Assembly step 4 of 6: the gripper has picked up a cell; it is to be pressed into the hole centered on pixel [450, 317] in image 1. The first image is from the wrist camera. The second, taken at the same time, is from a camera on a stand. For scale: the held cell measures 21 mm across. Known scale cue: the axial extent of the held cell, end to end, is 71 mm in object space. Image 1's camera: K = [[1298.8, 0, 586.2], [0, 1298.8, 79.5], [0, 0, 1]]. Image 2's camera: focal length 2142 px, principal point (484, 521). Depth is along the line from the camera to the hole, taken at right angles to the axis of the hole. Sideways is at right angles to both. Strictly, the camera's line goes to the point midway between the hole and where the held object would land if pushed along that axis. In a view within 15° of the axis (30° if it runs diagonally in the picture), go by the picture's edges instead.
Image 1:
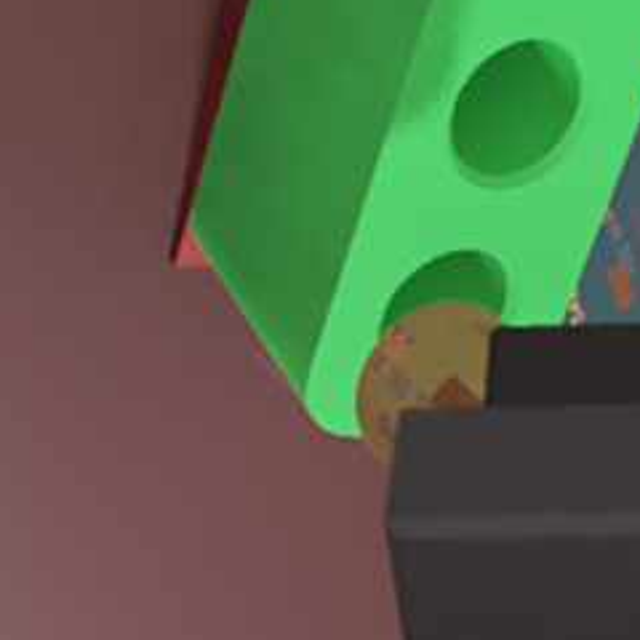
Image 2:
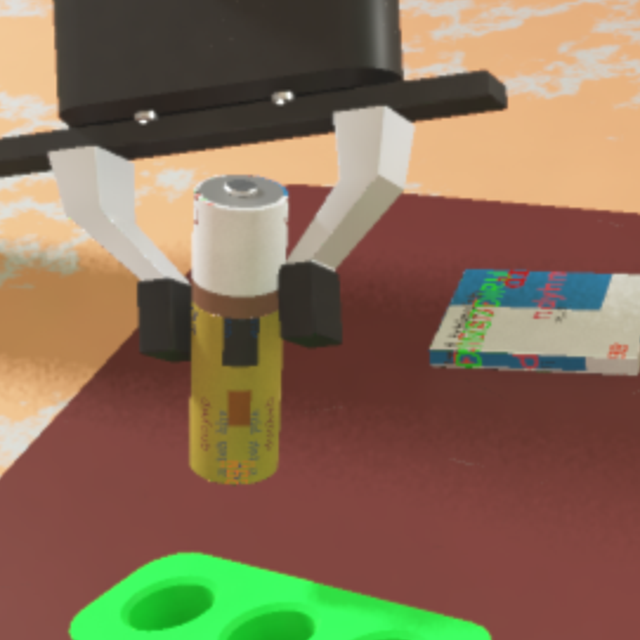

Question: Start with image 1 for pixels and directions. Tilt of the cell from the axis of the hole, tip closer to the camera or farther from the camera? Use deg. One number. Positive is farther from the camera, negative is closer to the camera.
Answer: 15
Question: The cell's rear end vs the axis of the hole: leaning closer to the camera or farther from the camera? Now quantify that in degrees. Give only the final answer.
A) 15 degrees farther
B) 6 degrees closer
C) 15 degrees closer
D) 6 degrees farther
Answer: C
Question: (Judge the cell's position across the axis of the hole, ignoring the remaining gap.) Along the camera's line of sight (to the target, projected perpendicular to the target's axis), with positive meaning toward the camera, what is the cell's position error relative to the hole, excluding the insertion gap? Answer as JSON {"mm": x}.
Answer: {"mm": 23.8}
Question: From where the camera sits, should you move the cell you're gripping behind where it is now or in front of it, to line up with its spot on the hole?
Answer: Behind
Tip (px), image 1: (437, 384)
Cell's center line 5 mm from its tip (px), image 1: (455, 401)
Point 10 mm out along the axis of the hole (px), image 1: (484, 357)
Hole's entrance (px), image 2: (169, 602)
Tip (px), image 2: (233, 463)
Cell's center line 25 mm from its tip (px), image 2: (236, 370)
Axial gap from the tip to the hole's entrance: 28.5 mm
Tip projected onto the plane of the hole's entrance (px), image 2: (262, 564)
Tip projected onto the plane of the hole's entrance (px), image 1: (335, 256)
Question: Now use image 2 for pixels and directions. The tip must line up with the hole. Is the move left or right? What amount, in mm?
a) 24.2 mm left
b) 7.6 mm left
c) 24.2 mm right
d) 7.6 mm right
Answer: a
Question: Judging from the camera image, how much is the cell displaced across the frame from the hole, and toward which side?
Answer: 24.2 mm toward the right
